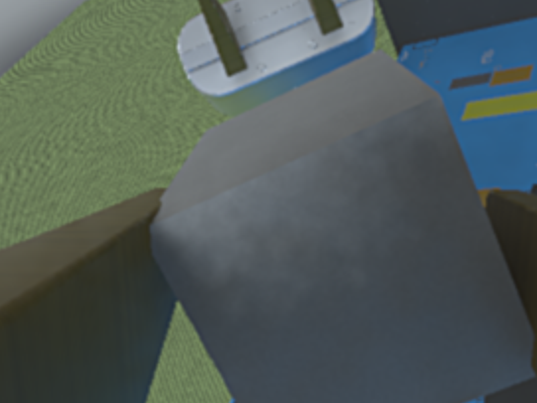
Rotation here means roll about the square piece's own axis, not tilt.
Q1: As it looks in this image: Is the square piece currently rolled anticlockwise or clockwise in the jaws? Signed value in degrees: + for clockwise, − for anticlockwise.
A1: -25
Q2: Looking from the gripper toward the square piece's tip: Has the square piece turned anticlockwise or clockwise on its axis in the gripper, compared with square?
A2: Anticlockwise
